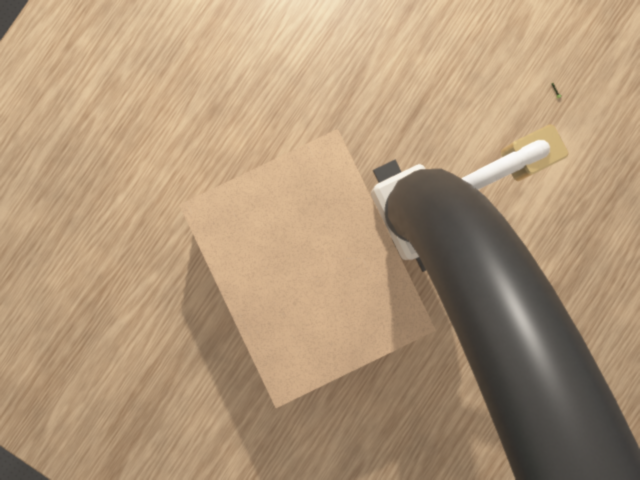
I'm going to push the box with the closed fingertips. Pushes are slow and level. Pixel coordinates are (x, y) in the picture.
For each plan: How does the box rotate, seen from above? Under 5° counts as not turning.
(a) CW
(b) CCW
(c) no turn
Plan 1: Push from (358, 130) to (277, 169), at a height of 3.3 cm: b
